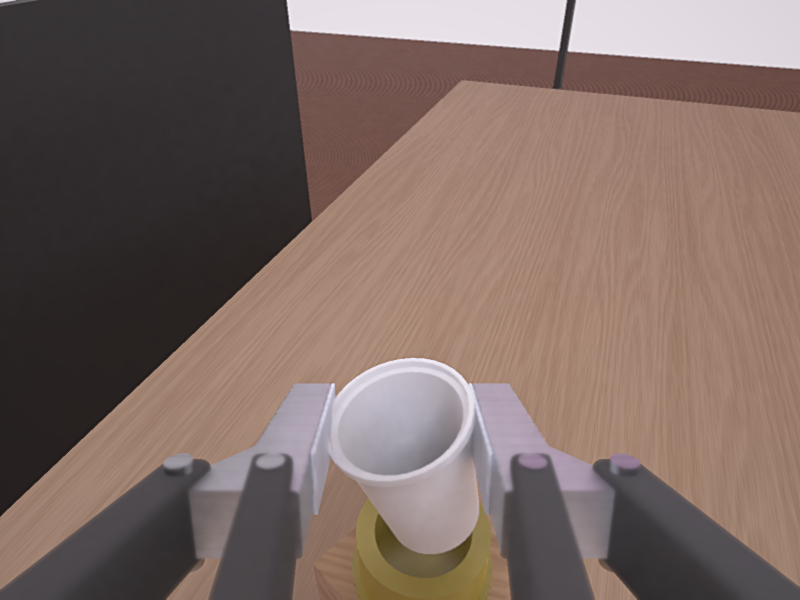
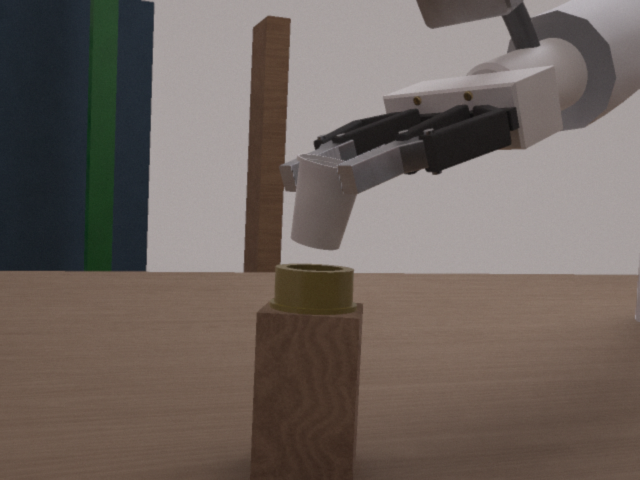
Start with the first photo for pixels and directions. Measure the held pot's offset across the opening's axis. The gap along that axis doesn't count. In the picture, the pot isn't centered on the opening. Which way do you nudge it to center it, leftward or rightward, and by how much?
Leftward, 3 mm
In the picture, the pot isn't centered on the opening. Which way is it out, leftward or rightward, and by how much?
Rightward, 3 mm
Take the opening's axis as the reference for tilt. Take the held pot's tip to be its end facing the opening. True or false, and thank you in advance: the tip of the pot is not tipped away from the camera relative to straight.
False
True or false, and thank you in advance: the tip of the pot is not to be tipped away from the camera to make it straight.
True
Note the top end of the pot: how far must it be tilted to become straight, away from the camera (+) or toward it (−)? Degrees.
2°
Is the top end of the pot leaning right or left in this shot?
Left.
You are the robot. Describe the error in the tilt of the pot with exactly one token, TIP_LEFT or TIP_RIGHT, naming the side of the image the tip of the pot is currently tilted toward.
TIP_RIGHT
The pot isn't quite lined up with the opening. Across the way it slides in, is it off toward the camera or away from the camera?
toward
